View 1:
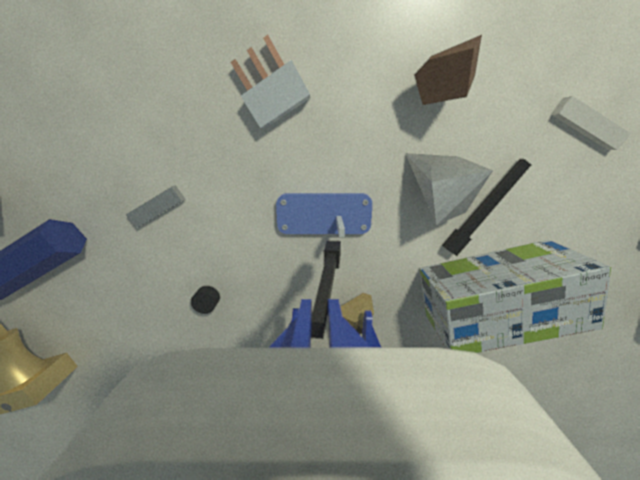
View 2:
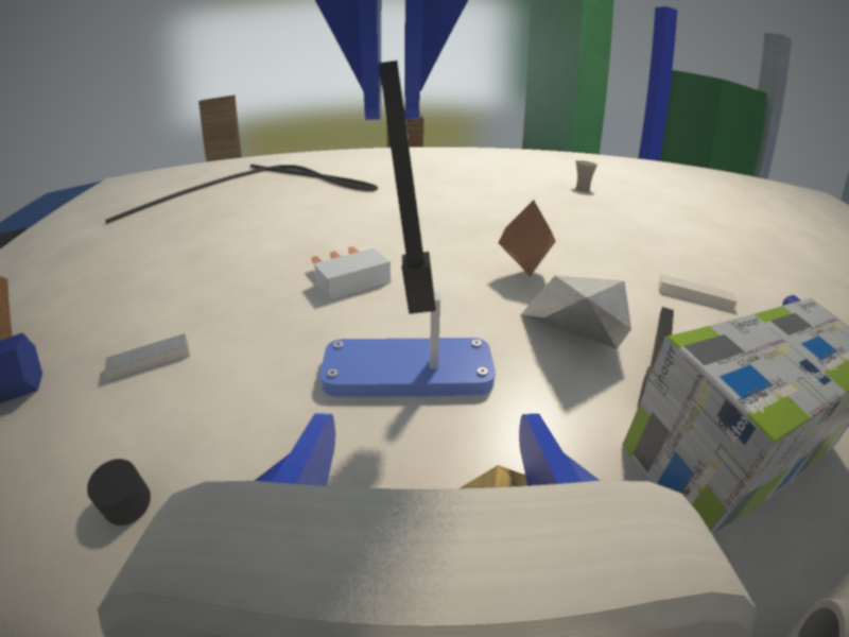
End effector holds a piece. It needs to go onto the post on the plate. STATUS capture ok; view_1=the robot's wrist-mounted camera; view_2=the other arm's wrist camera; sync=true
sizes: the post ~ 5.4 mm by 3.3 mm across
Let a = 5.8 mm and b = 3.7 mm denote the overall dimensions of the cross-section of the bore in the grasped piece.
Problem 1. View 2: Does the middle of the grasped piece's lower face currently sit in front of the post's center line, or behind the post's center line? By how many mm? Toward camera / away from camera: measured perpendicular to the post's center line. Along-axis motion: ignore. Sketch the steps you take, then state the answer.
View 2: leading end at [422, 304], post at [435, 296]
View 1: leading end at [333, 248], post at [342, 233]
Let g be the gap along the axis, d the offset away from view 2's camera, and s the offset to the right in view 2
s ≈ -4.7 mm
In view 2 it looks -2.9 mm out along the axis: 0.86 g + 0.51 d + 0.01 s = -2.9
In view 1 it looks 8.4 mm out along the axis: 0.33 g - 0.9 d + 0.27 s = 8.4
Solving: g = 2.5 mm, d = -9.8 mm
Answer: In front, 9.8 mm
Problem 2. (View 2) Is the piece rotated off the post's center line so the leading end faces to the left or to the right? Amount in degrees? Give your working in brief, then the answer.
Leading end at [422, 304]
50 mm back along its center line: [401, 158]
If it were straight, that would be at [423, 157]
The difference has a component of 21.3 px to the left
At about 3.45 px/mm, that's 21.3 / 3.45 = 6.2 mm
Its tail end leans asin(6.2 / 50) = 7° that way, so its leading end points to the right
Answer: Right, 7°
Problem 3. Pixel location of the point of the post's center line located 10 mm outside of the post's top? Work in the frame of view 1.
[343, 238]
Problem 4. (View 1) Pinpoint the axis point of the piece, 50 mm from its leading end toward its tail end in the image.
[325, 289]
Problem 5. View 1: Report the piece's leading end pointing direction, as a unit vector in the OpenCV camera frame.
[0.12, -0.34, 0.93]
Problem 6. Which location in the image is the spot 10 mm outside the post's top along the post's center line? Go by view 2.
[436, 271]
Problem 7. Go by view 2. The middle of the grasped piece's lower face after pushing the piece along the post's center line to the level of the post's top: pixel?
[421, 310]
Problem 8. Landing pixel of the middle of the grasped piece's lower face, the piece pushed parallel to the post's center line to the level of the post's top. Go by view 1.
[333, 247]
